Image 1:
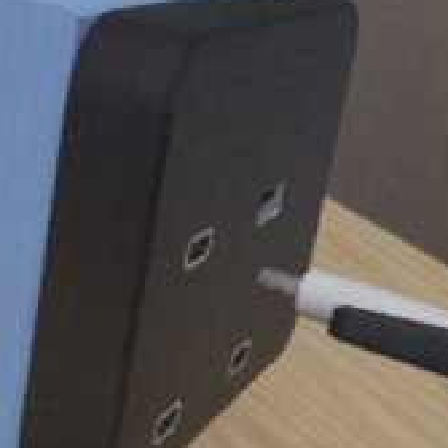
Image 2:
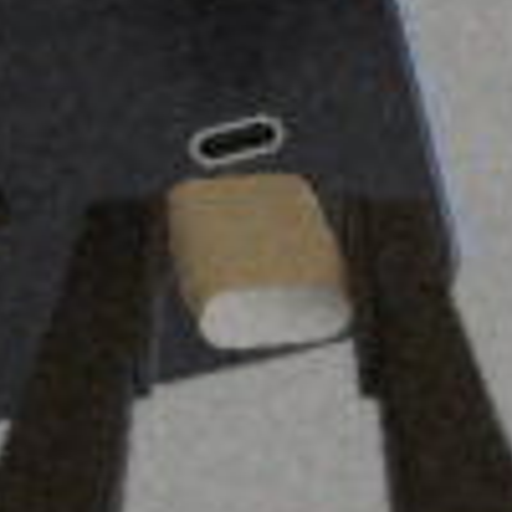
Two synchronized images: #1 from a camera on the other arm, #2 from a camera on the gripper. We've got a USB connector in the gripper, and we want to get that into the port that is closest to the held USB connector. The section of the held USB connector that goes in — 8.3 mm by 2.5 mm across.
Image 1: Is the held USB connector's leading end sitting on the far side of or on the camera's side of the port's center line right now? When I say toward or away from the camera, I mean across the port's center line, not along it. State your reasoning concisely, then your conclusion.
Image 1: tip at (269, 278), port at (198, 249)
Image 2: tip at (226, 174), port at (236, 140)
Let g be the gap along the axis, d the offset away from image 1's camera, and s the offset downward in image 1
s ≈ 1.3 mm
In image 1 it looks 10.1 mm out along the axis: 0.96 g + 0.28 d = 10.1
In image 2 it looks -1.0 mm across the axis (right is positive): -1.0 d - 0.02 s = -1.0
Solving: g = 10.2 mm, d = 1.0 mm
Answer: far side
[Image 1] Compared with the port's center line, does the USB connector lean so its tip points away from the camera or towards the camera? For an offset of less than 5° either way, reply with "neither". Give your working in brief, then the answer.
If it were straight, the USB connector would be seen about 77° from end-on
It's seen about 67° from end-on
Its tail end leans 77 - 67 = 10° towards the camera, so its tip points away from the camera
Answer: away
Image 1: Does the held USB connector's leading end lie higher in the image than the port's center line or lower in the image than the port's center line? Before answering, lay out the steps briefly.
Tip at (269, 278), port at (198, 249)
Gap along the axis ≈ 10.2 mm
Pushed straight in, it lands at (198, 258)
Its miss has a component of 9.7 px down in the image
Scale that way ≈ 7.46 px/mm
Offset = 9.7 / 7.46 = 1.3 mm
Answer: lower
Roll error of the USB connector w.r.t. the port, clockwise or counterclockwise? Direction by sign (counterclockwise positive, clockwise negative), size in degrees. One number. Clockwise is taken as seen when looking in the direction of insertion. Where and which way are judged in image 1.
-16
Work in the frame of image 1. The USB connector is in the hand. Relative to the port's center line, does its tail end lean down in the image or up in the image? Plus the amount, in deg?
3° down
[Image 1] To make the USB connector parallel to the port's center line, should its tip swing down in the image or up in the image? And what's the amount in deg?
3° down
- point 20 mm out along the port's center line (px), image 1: (341, 287)
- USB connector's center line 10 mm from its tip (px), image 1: (336, 300)
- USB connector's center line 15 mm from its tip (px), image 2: (250, 242)
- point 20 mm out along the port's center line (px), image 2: (234, 234)
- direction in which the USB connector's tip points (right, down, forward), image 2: [-0.17, -0.47, 0.87]
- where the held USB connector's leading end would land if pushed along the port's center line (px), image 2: (228, 130)
